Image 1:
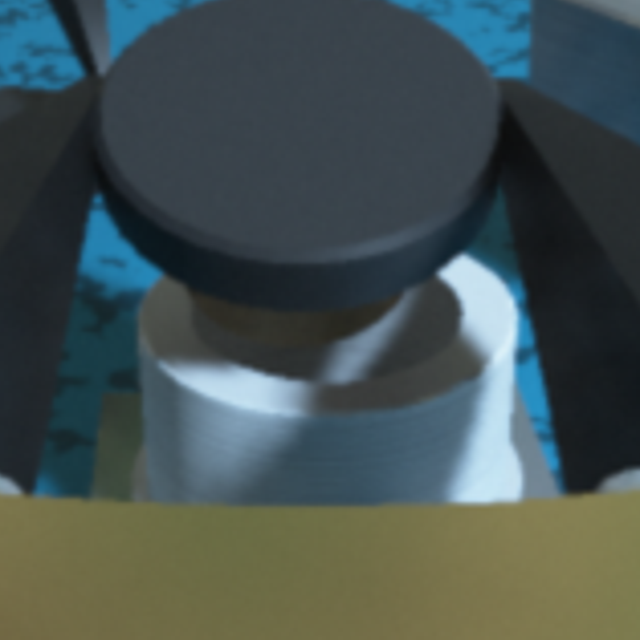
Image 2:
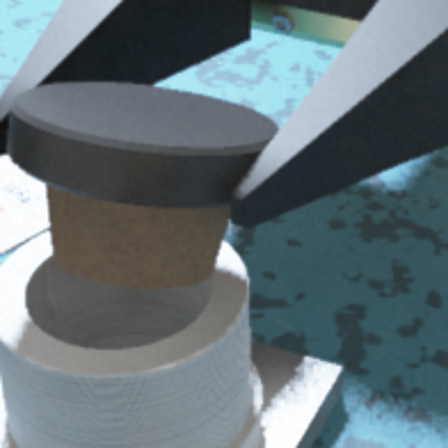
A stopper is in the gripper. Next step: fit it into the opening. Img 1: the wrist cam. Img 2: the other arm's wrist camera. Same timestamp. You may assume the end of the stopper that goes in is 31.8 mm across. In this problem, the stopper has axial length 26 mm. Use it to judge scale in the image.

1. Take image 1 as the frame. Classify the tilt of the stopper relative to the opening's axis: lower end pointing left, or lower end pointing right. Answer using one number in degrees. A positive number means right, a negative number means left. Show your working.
Lower end at [296, 258]
20 mm back along its center line: [299, 141]
If it were straight, that would be at [294, 107]
The difference has a component of 4.8 px right
At about 9.0 px/mm, that's 4.8 / 9.0 = 0.5 mm
Its tail end leans asin(0.5 / 20) = 1° that way, so its lower end points left
Answer: -1
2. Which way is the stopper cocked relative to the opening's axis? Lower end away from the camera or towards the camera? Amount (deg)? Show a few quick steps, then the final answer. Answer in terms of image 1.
If it were straight, the stopper would be seen about 61° from end-on
It's seen about 41° from end-on
Its tail end leans 61 - 41 = 20° towards the camera, so its lower end points away from the camera
Answer: Away, 20°
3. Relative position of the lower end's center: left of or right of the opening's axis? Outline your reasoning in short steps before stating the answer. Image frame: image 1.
Lower end at [296, 258], opening at [327, 310]
Gap along the axis ≈ 7.4 mm
Pushed straight in, it lands at [296, 310]
Its miss has a component of 30.6 px left
Scale that way ≈ 8.37 px/mm
Offset = 30.6 / 8.37 = 3.7 mm
Answer: Left
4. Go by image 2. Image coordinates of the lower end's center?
[133, 259]
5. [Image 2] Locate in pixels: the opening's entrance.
[118, 287]
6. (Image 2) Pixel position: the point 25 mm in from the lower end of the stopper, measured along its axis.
[148, 115]
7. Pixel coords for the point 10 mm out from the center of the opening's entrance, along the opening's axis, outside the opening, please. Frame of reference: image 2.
[114, 241]
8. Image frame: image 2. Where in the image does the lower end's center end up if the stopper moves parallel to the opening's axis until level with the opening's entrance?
[136, 293]
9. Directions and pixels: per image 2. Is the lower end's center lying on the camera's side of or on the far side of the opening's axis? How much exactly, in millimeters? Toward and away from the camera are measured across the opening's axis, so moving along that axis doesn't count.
Camera's side, 2.1 mm
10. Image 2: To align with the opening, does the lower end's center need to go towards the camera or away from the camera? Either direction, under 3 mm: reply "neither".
neither
